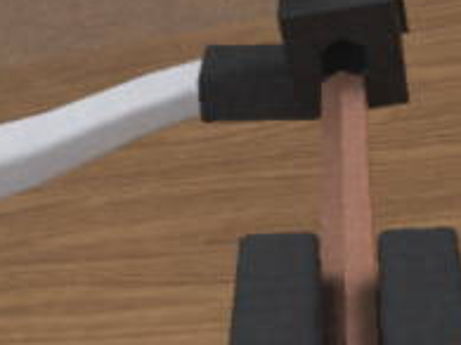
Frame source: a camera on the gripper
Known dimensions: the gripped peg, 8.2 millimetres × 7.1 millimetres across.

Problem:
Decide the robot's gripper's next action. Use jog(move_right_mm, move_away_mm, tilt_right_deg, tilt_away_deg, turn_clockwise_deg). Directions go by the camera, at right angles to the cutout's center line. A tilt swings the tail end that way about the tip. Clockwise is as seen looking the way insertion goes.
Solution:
jog(0.1, 0.2, 0, 0, 0)

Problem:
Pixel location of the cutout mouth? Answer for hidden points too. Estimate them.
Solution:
(344, 61)

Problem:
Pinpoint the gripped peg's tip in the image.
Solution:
(344, 90)

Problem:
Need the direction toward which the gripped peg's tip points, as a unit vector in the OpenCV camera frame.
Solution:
[-0.04, -0.41, 0.91]

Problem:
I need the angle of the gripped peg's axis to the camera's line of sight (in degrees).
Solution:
31 degrees

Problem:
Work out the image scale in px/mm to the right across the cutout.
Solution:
5.5

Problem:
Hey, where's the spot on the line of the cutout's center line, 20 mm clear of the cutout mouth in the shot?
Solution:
(345, 121)

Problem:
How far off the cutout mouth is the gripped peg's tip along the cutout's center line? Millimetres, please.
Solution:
10.5 mm

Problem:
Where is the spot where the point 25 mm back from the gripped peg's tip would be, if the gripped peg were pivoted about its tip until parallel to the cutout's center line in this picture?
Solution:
(345, 175)

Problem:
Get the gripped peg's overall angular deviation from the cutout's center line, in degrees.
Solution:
0 degrees
